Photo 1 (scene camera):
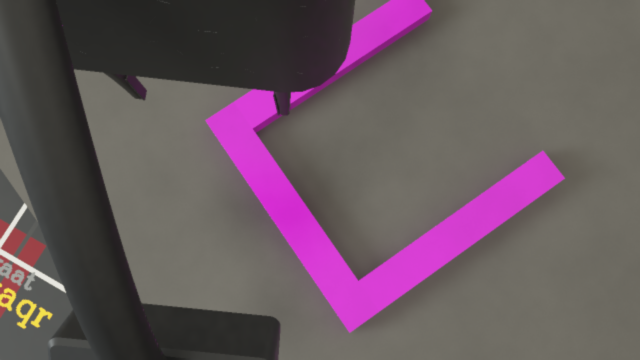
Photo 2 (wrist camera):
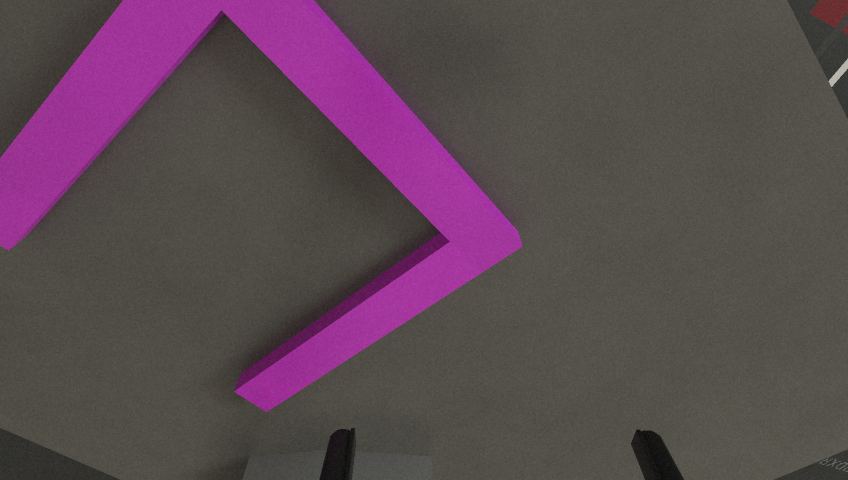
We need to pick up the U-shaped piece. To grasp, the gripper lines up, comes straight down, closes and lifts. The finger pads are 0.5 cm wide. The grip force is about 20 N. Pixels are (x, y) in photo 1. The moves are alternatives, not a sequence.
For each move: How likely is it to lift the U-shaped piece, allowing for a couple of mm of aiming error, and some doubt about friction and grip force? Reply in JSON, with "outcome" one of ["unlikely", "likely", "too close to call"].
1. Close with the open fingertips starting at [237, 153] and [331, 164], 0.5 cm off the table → {"outcome": "unlikely"}
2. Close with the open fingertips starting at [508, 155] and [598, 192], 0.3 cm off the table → {"outcome": "unlikely"}
